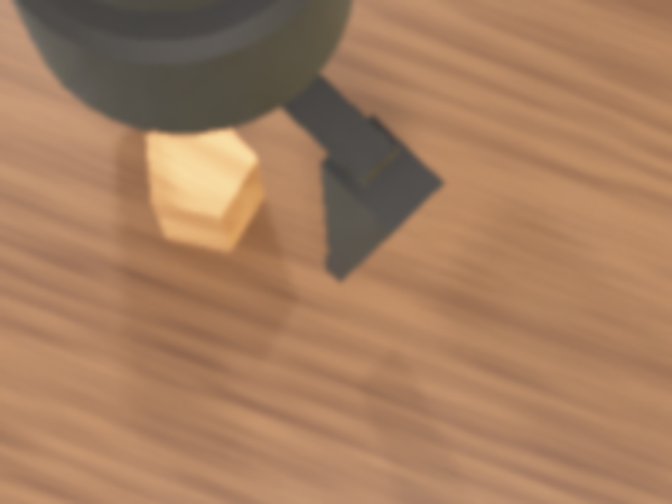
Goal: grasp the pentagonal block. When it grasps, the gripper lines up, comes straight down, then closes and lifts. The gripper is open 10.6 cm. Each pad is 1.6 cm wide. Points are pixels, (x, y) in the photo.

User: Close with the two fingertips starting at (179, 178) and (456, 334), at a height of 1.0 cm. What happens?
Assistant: A finger hits the pentagonal block on the way in.
